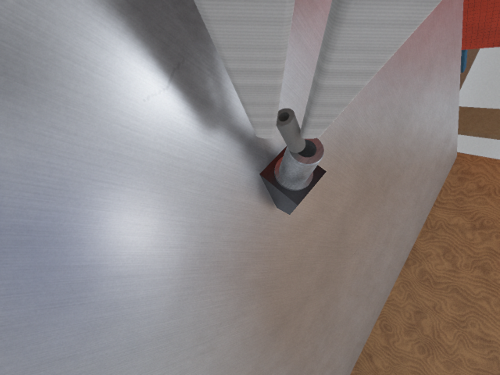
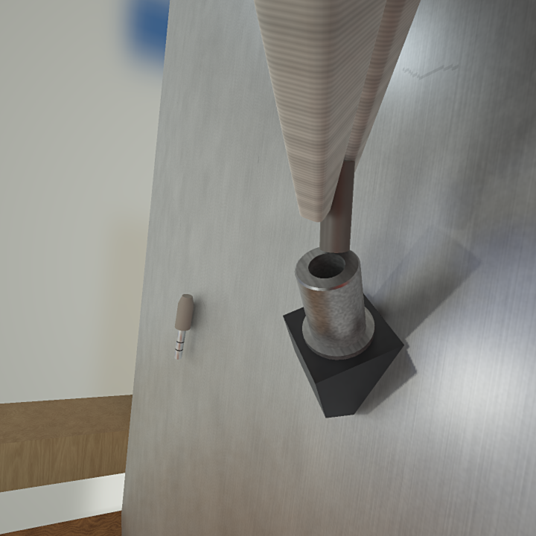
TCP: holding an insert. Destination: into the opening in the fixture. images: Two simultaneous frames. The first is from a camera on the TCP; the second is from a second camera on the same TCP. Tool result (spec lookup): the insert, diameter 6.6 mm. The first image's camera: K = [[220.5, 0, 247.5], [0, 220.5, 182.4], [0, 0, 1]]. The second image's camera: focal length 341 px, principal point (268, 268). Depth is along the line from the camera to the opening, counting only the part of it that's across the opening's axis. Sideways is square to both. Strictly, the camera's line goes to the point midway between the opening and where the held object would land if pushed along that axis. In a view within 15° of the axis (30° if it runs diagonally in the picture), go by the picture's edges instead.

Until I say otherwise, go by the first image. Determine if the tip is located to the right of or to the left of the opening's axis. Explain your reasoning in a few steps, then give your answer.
Tip at (296, 145), opening at (306, 148)
Gap along the axis ≈ 1.6 mm
Pushed straight in, it lands at (295, 147)
Its miss has a component of 9.8 px to the left
Scale that way ≈ 2.64 px/mm
Offset = 9.8 / 2.64 = 3.7 mm
Answer: left
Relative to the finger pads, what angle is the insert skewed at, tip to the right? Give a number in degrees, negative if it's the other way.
+25
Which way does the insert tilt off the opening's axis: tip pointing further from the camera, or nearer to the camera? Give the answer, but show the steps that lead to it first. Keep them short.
Tip at (296, 145)
10 mm back along its center line: (290, 131)
If it were straight, that would be at (303, 129)
The difference has a component of 5.2 px nearer to the camera
At about 2.47 px/mm, that's 5.2 / 2.47 = 2.1 mm
Its back end leans asin(2.1 / 10) = 12° that way, so its tip points further from the camera
Answer: further
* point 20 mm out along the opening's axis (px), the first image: (324, 113)
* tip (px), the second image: (334, 248)
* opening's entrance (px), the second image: (326, 265)
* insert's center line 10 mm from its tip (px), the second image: (336, 202)
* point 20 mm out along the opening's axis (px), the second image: (311, 183)
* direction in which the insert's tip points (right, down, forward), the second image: [0.02, 0.94, 0.34]
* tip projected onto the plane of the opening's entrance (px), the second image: (335, 253)
